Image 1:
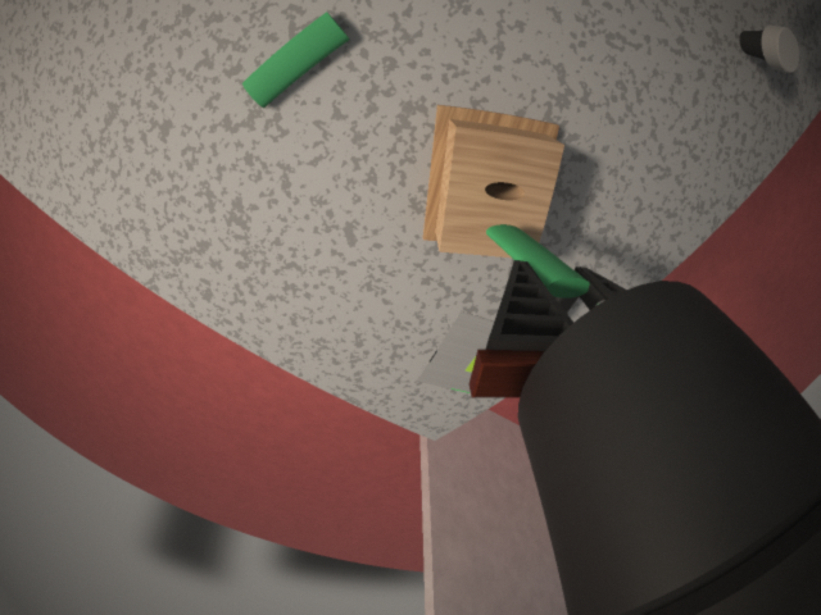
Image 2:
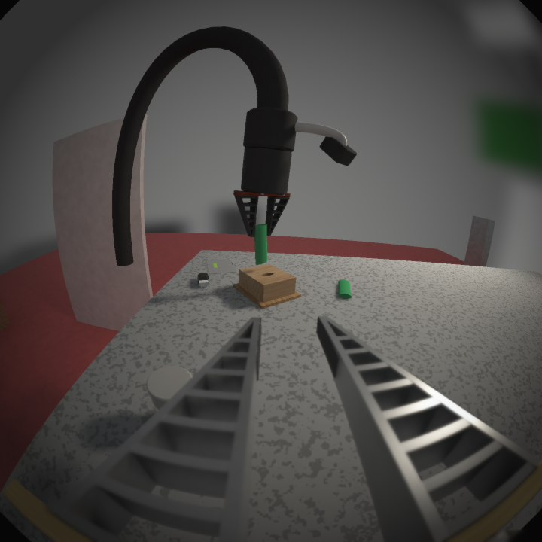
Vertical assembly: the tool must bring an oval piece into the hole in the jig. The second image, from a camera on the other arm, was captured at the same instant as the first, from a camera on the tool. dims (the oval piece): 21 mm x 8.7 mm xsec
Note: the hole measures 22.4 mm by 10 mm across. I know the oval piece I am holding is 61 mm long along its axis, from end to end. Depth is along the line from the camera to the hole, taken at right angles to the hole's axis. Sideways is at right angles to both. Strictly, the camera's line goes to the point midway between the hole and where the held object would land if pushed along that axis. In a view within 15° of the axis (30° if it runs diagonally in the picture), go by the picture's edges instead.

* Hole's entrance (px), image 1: (505, 191)
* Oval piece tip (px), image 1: (504, 232)
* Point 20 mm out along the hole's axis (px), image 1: (515, 205)
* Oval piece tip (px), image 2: (261, 262)
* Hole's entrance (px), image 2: (267, 274)
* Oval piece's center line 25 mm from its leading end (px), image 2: (261, 248)
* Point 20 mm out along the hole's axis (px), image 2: (268, 261)
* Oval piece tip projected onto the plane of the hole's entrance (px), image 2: (261, 270)
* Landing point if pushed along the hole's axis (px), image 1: (498, 221)
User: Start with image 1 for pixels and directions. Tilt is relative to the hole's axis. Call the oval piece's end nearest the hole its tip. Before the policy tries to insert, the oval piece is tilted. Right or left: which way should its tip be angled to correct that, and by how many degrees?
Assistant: Right, 12 degrees
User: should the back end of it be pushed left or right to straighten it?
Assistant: left
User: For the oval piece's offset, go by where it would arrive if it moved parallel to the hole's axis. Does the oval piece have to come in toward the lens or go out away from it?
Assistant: in
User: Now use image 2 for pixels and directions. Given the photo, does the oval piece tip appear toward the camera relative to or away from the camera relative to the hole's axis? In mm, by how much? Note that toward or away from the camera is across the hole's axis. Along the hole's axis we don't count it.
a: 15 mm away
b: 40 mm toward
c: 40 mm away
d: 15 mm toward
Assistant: a
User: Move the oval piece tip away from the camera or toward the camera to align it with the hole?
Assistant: Toward
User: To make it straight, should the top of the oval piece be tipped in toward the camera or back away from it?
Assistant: It should be tipped 12 degrees back away from the camera.
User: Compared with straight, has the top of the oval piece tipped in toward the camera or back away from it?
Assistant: It has tipped 12 degrees in toward the camera.
